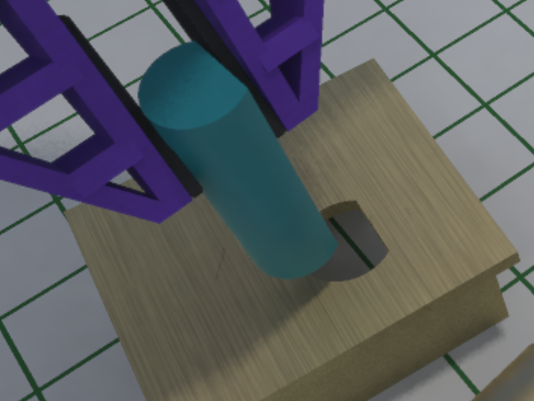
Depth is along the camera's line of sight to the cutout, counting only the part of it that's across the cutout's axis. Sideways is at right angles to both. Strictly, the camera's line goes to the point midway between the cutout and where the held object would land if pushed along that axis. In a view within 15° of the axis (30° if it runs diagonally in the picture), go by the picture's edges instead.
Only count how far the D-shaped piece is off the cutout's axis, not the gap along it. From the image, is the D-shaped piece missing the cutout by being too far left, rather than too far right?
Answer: Yes
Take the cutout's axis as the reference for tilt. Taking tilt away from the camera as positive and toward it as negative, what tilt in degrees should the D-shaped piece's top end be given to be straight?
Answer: +5°
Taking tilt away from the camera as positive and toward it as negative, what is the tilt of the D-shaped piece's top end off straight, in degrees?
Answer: -5°
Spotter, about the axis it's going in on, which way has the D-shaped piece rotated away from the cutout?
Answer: Counterclockwise
